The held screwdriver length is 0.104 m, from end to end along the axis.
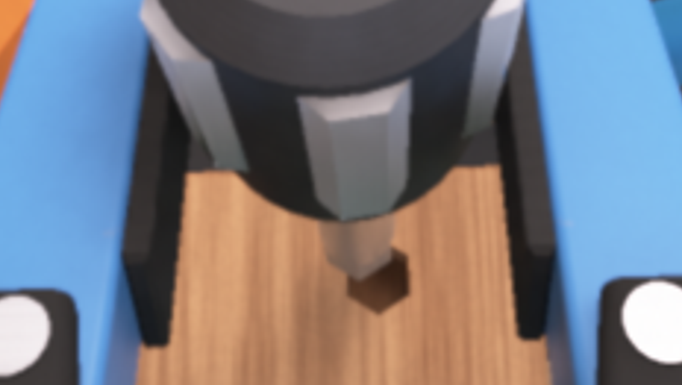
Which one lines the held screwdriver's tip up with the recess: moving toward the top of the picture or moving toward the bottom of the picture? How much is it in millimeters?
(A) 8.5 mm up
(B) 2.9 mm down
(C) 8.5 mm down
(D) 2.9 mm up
B
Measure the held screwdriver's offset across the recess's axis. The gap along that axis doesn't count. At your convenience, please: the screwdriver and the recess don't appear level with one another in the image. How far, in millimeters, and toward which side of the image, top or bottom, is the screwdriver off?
Toward the top, 2.9 mm
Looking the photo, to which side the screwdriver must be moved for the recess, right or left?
Right
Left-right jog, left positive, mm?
-2.4 mm
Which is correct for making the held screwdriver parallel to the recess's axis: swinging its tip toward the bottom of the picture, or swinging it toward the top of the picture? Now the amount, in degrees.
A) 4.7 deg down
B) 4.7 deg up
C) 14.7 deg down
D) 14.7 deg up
B
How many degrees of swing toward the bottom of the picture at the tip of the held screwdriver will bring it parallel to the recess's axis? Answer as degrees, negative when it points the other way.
-4.7
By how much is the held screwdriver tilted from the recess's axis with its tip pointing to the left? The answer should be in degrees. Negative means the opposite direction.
-0.3
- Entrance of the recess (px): (378, 275)
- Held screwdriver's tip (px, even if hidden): (358, 242)
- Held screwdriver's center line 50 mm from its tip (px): (348, 129)
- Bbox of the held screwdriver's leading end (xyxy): [331, 212, 385, 274]
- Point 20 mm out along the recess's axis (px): (377, 258)
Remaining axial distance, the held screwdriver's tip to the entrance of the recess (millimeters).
Can't tell exactly from nearly end-on: roughly 7 to 27 mm. A side view would settle it.
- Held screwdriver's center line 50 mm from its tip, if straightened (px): (350, 176)
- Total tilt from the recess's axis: 4.7 deg
